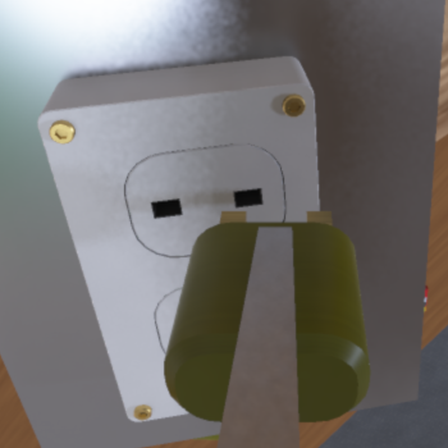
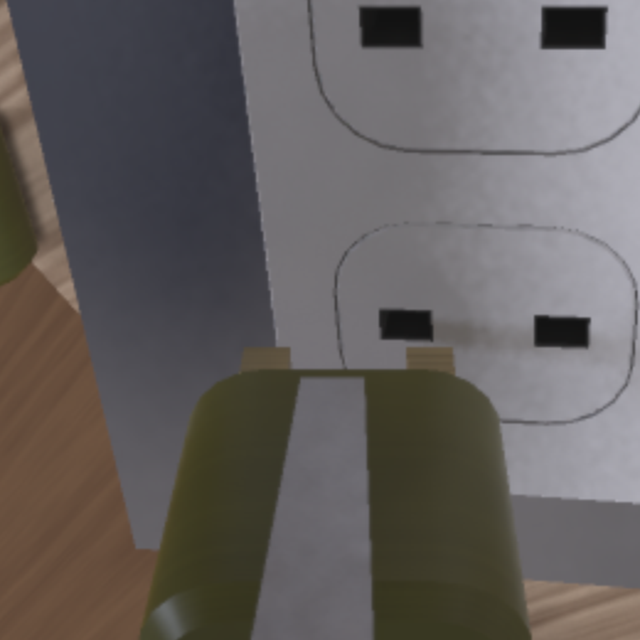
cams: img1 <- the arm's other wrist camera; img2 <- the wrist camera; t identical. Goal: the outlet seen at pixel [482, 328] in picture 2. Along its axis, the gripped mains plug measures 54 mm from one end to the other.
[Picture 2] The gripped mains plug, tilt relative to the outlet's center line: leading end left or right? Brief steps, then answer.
Leading end at [348, 357]
10 mm back along its center line: [346, 402]
If it were straight, that would be at [334, 403]
The difference has a component of 11.5 px right
At about 7.74 px/mm, that's 11.5 / 7.74 = 1.5 mm
Its back end leans asin(1.5 / 10) = 9° that way, so its leading end points left
Final answer: Left
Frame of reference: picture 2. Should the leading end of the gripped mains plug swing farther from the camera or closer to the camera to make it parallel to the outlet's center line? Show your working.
Leading end at [348, 357]
10 mm back along its center line: [346, 402]
If it were straight, that would be at [334, 403]
The difference has a component of 2.8 px closer to the camera
At about 5.94 px/mm, that's 2.8 / 5.94 = 0.5 mm
Its back end leans asin(0.5 / 10) = 3° that way, so its leading end points farther from the camera
Final answer: Closer
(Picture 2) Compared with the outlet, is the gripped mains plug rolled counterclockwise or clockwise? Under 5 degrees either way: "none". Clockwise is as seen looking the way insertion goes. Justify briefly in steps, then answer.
Across its leading end, its midline runs from [245, 357] to [452, 357]
Matched to the outlet, that would run from [245, 362] to [452, 353]
So it's rolled about 3° clockwise
Final answer: none
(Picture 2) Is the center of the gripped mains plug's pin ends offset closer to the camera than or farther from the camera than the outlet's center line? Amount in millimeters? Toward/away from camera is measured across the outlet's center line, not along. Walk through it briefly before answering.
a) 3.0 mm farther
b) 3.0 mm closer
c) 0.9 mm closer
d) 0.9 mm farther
Picture 2: leading end at [348, 357], outlet at [482, 328]
Picture 1: leading end at [276, 216], outlet at [207, 203]
Let g be the gap along the axis, d the offset away from picture 2's camera, and s the offset to the right in picture 2
s ≈ -17.4 mm
In picture 2 it looks 6.4 mm out along the axis: 0.58 g + 0.81 d + 0.08 s = 6.4
In picture 1 it looks 4.1 mm out along the axis: 0.54 g - 0.84 d - 0.09 s = 4.1
Solving: g = 9.3 mm, d = 3.0 mm
Final answer: a
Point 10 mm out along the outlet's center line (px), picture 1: [208, 224]
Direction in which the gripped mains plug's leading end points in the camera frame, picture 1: [0.00, -0.51, 0.86]
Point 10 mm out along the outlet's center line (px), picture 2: [477, 371]
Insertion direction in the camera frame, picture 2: [0.15, -0.53, 0.84]
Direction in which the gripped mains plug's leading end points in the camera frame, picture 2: [0.00, -0.51, 0.86]
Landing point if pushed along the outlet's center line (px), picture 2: [360, 318]
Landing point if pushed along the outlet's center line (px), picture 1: [272, 197]
